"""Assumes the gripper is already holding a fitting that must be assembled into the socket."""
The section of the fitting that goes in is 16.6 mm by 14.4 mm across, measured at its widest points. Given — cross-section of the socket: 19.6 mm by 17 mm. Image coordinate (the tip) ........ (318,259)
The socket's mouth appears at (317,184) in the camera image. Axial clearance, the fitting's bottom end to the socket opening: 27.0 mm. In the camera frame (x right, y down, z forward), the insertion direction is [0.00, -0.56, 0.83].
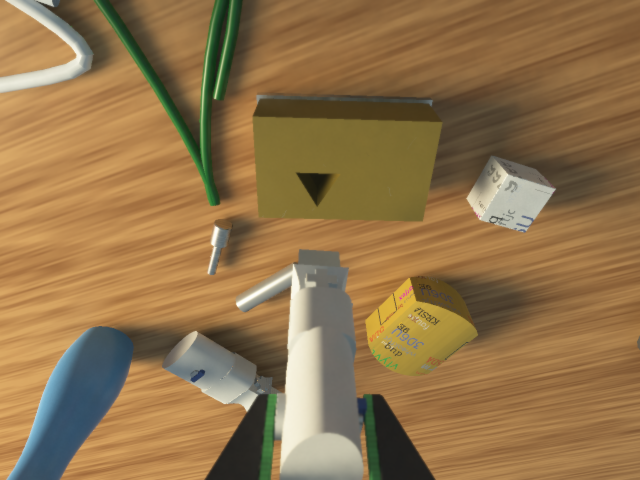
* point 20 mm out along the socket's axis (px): (317,207)
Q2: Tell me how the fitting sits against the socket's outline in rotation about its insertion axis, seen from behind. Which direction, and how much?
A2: Clockwise, 3 degrees
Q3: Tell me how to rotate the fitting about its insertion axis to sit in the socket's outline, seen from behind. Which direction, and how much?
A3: Counterclockwise, 3 degrees
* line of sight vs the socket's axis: 27°
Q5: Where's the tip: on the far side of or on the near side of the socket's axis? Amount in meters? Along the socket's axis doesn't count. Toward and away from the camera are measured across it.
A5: far side, 0.021 m
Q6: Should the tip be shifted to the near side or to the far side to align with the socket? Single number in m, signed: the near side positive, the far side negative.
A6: 0.021
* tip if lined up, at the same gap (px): (317,216)
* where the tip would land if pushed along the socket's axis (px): (318,224)
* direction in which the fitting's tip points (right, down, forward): [-0.01, -0.56, 0.83]
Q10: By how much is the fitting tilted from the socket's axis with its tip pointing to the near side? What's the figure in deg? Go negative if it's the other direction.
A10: -1
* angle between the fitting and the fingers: 3°
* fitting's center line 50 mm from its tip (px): (319,352)
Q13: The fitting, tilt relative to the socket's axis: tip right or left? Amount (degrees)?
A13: left, 1°
